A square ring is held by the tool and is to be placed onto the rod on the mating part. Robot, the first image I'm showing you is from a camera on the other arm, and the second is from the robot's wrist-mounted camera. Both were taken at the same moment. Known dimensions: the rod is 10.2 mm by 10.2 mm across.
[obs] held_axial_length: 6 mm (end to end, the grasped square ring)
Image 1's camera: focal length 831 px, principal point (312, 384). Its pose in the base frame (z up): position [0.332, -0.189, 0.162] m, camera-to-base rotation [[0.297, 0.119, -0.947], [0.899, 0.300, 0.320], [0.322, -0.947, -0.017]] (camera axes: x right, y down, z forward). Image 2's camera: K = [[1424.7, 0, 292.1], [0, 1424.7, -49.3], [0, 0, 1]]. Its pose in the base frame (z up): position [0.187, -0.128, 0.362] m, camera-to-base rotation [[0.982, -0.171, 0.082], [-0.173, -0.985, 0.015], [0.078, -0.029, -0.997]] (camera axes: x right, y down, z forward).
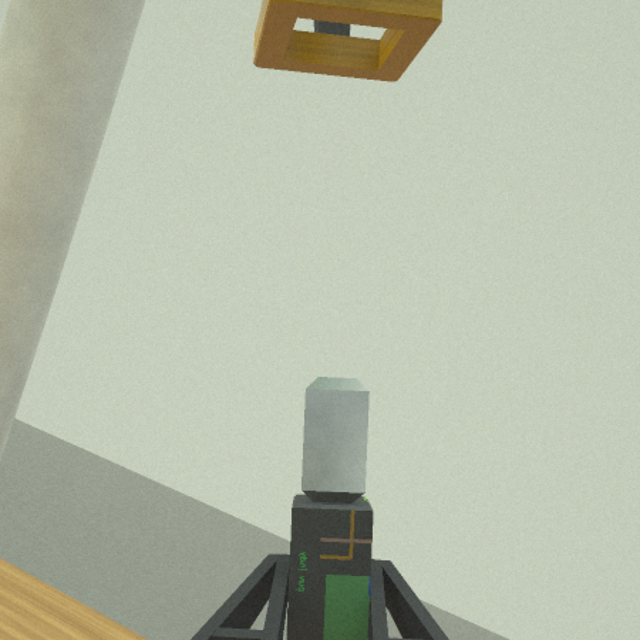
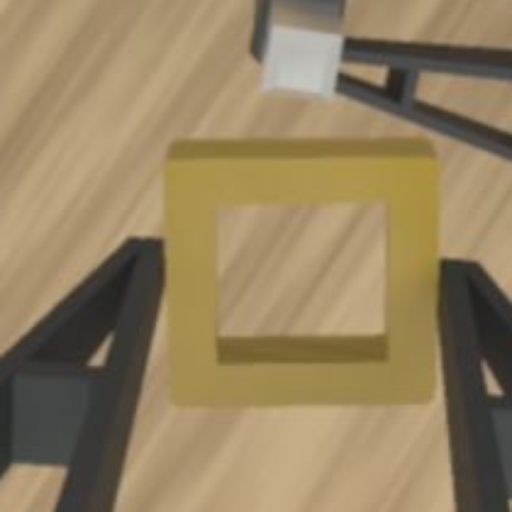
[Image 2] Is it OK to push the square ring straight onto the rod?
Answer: No. Twist the square ring 10° clockwise, as seen from its back end. Then slide it straight on.
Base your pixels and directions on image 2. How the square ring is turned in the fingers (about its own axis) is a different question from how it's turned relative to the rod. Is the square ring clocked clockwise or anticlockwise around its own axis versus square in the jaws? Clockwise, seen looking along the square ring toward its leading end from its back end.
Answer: Anticlockwise
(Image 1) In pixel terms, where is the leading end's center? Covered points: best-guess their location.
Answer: (340, 46)
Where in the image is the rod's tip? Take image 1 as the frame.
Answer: (337, 377)
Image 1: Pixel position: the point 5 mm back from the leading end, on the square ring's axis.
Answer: (342, 16)
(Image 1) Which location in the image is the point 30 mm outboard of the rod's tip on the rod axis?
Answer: (344, 197)
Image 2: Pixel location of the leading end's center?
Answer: (301, 259)
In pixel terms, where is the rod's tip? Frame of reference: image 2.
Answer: (302, 69)
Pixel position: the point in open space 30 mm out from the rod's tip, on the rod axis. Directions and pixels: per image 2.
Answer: (307, 150)
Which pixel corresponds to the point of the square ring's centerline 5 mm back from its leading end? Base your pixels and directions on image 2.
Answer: (302, 282)
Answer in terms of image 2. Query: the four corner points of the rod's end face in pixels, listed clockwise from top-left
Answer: (284, 45), (327, 51), (320, 93), (276, 86)
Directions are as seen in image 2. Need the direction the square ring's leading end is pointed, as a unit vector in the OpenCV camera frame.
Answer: [-0.01, -0.25, 0.97]
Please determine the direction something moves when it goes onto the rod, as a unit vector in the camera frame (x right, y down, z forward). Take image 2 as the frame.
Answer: [-0.01, -0.25, 0.97]
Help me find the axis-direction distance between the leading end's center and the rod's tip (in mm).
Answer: 56
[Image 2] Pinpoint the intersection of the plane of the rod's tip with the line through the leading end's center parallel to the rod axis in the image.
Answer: (294, 79)
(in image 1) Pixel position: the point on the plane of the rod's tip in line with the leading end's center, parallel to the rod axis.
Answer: (326, 377)
